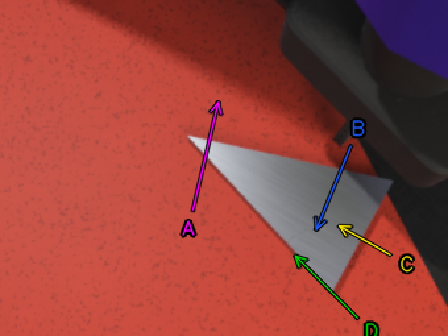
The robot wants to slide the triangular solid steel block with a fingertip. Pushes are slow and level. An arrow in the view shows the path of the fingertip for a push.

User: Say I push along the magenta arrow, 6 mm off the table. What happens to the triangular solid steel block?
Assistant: It slides, and turns clockwise by about 20° (seen from above).
